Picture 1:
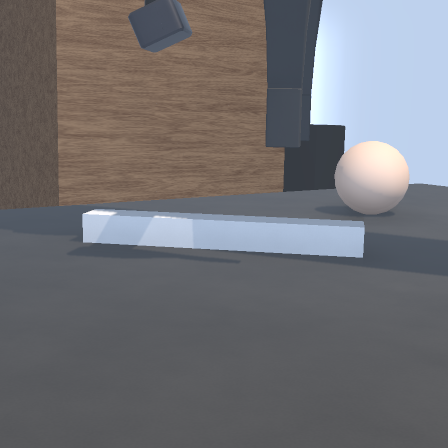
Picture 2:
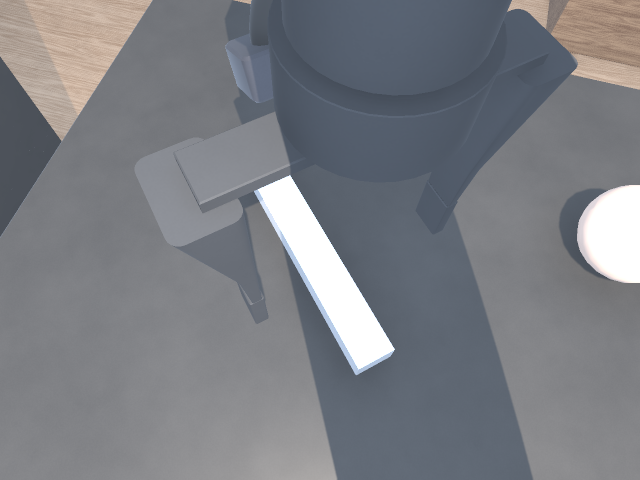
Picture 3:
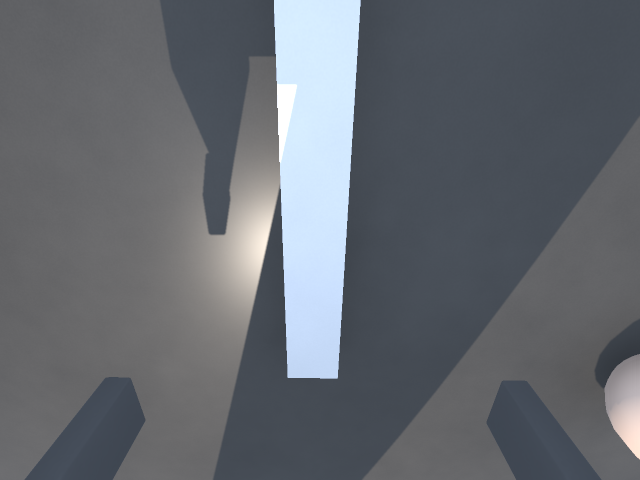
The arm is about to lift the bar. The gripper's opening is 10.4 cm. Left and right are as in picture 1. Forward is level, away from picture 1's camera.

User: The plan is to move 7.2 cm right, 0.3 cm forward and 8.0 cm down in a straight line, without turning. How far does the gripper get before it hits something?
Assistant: About 9.3 cm
